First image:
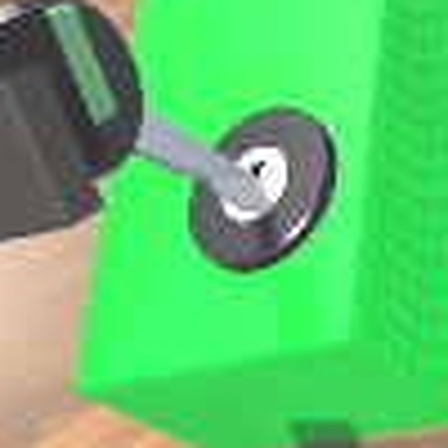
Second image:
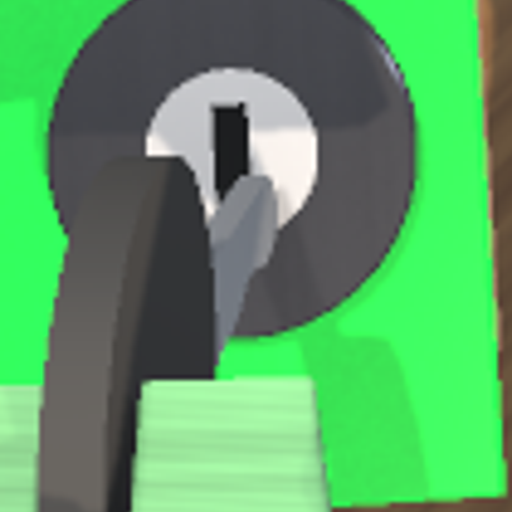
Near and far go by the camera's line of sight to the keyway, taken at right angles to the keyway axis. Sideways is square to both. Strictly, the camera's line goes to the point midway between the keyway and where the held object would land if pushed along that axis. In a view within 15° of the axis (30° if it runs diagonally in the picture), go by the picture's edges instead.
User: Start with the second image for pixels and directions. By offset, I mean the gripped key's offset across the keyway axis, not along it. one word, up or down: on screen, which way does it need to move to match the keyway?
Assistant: up

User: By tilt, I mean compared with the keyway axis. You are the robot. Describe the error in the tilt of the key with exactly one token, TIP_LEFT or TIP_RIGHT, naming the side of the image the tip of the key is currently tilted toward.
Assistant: TIP_RIGHT

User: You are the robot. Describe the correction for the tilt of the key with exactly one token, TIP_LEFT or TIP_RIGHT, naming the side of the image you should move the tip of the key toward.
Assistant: TIP_LEFT

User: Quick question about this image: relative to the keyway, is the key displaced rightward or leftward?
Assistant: It's displaced rightward.

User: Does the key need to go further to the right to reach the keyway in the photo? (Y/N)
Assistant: N

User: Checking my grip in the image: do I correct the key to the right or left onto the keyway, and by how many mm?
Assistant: Left, 2 mm
